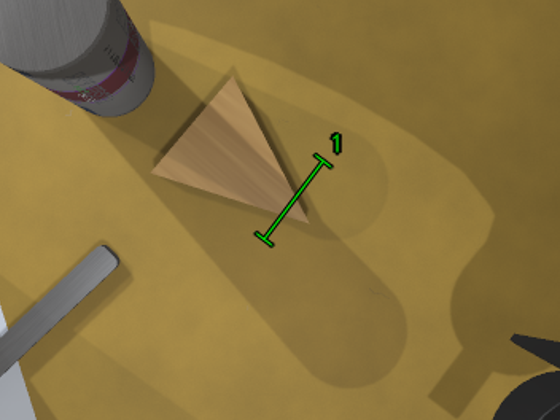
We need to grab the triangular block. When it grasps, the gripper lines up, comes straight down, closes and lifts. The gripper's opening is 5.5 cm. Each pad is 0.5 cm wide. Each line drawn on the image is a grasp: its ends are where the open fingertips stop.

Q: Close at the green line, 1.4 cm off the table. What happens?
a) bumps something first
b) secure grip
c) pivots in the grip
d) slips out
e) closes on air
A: b
